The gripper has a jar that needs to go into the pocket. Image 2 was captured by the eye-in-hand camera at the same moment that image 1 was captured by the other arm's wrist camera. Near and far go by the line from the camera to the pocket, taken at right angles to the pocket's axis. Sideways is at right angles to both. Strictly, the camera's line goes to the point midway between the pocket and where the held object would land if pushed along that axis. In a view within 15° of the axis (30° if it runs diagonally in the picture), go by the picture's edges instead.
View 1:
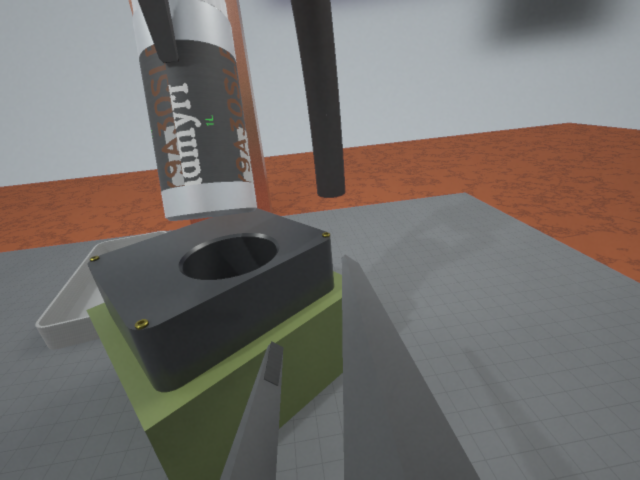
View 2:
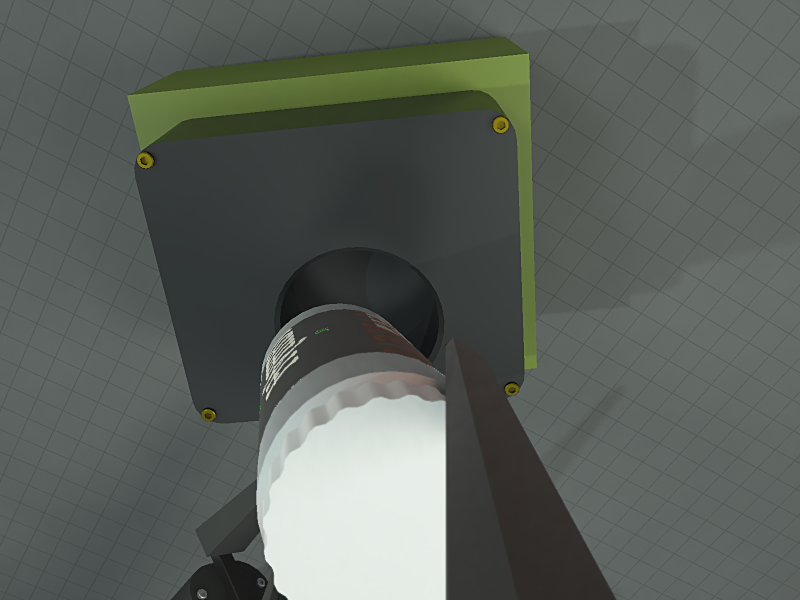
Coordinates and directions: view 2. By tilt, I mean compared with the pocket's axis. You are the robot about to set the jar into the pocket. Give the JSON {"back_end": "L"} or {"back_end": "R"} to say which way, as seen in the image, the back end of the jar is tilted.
{"back_end": "R"}
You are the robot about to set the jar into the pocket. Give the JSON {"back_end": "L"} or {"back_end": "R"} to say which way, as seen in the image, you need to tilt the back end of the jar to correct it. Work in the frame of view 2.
{"back_end": "L"}
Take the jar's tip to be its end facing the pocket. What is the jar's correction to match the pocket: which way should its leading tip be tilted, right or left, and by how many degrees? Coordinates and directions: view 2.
Right, 8 degrees
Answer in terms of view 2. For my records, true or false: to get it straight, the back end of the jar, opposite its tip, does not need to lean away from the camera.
False
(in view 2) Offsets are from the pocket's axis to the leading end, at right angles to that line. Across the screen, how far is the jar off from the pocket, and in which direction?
5.6 mm to the left
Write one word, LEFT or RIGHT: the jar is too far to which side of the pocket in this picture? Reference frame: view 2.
LEFT
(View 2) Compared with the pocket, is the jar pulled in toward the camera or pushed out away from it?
Pushed out
